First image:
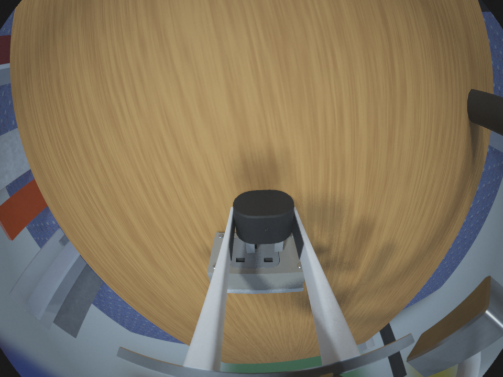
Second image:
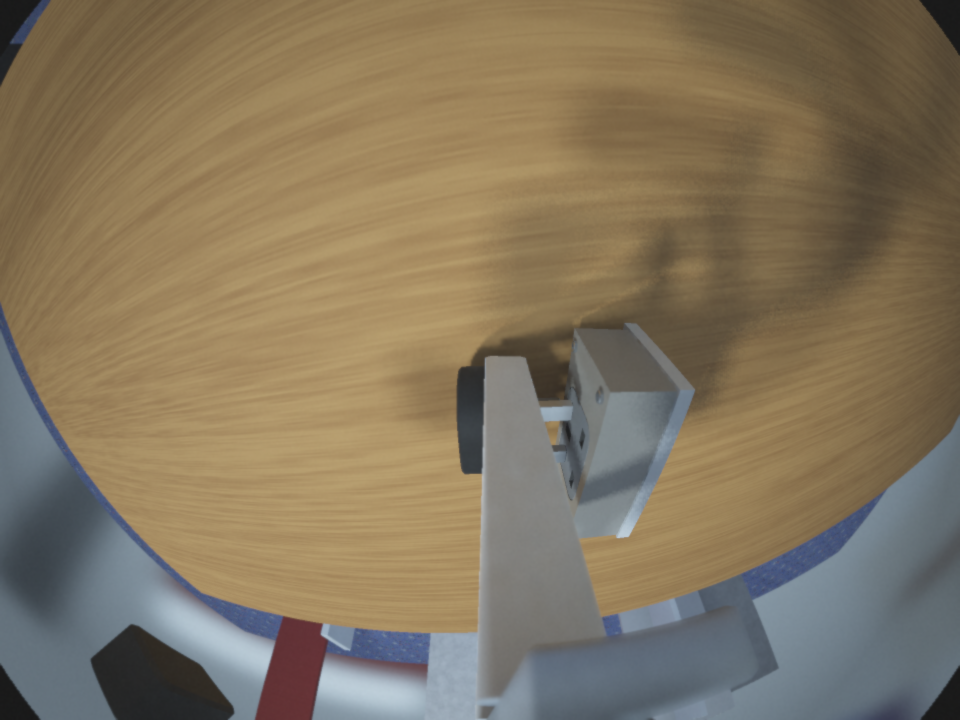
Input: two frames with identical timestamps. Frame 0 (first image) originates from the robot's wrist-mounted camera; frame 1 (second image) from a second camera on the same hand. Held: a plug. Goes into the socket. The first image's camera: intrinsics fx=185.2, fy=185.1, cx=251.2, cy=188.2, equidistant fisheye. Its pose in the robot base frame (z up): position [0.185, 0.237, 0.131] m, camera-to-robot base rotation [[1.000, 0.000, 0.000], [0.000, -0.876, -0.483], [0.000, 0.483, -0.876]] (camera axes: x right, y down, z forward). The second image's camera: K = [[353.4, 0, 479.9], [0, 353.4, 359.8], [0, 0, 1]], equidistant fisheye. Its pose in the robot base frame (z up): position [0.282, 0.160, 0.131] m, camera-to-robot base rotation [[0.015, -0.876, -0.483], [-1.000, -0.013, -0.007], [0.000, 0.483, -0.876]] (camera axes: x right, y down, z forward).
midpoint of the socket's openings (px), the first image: (254, 251)
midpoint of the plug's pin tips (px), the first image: (263, 242)
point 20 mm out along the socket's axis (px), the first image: (254, 233)
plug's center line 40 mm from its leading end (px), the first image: (263, 203)
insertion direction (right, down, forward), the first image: [0.00, 0.88, 0.48]
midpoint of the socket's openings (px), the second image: (571, 443)
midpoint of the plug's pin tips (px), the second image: (564, 417)
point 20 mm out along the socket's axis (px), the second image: (523, 444)
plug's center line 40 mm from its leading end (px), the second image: (464, 421)
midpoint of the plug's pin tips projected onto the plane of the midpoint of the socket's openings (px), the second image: (571, 417)
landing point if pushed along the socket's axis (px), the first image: (263, 245)
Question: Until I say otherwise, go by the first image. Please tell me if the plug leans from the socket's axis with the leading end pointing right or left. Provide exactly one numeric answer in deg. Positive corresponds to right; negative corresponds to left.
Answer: 3
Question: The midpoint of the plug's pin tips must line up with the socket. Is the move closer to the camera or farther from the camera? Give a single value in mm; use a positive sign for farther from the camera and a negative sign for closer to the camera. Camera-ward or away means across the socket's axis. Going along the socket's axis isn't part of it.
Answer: -7.4
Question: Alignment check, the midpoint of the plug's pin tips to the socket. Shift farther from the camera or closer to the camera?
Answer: closer
